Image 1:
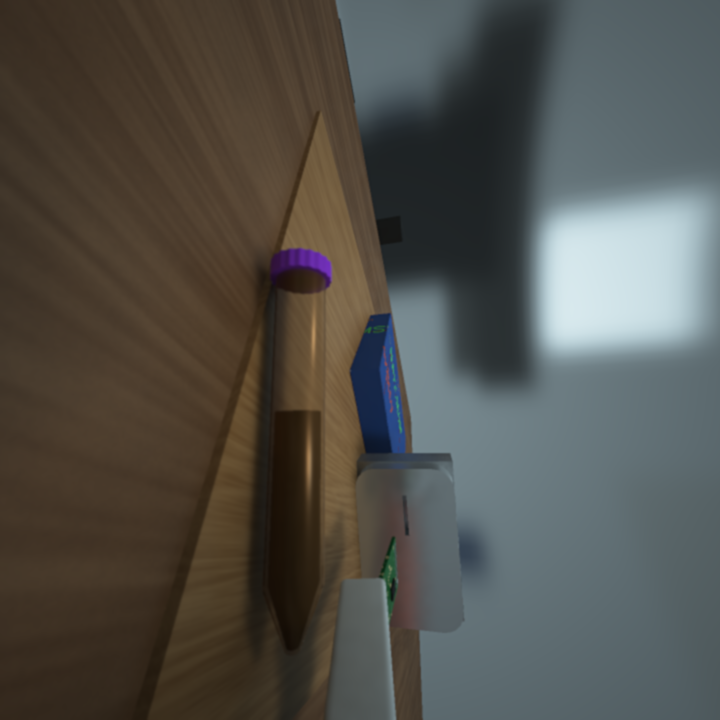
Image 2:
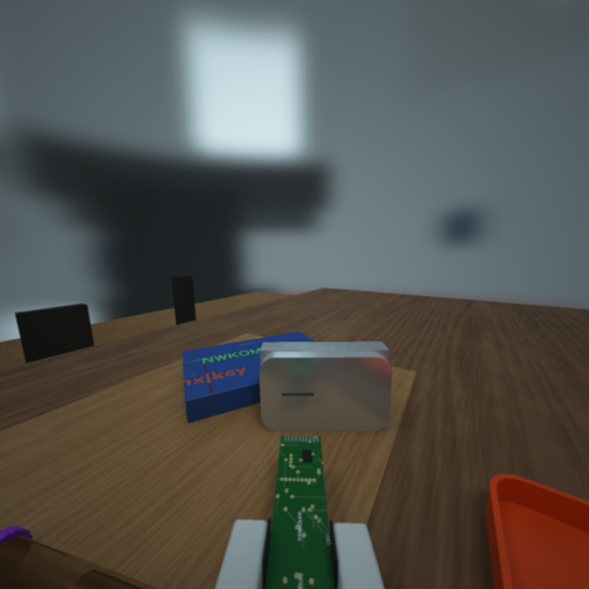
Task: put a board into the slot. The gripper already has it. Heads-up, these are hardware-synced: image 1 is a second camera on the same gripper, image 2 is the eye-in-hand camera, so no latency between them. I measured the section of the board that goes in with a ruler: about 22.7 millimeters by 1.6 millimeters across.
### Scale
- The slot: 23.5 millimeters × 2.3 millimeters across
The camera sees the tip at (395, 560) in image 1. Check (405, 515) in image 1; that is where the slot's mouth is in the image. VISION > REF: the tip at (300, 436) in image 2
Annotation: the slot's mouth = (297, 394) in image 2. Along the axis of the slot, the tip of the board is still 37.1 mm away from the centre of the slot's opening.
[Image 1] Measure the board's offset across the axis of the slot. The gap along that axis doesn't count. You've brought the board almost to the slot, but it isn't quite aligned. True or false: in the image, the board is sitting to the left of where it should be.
True
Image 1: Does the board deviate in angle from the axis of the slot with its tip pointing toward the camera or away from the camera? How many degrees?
toward, 1°
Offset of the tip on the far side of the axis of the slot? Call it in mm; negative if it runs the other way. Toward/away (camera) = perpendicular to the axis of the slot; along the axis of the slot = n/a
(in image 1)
2.6
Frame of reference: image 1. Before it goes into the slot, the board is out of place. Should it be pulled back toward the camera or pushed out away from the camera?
Pulled back
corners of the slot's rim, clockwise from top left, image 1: (402, 495), (406, 495), (409, 535), (405, 535)
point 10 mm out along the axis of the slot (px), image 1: (404, 524)
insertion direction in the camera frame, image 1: [0.21, 0.00, 0.98]
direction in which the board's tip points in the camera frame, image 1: [0.29, -0.01, 0.96]
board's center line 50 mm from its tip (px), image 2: (300, 546)
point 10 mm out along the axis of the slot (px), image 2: (297, 403)
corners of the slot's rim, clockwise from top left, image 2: (281, 393), (314, 393), (314, 396), (281, 396)
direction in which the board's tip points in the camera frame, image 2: [0.03, -0.26, 0.97]
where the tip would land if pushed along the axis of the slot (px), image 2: (300, 398)
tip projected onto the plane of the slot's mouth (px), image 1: (400, 518)
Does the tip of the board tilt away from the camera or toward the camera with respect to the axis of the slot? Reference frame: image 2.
toward
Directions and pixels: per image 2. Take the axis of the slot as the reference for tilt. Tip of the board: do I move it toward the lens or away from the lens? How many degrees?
Away from the lens, 5°
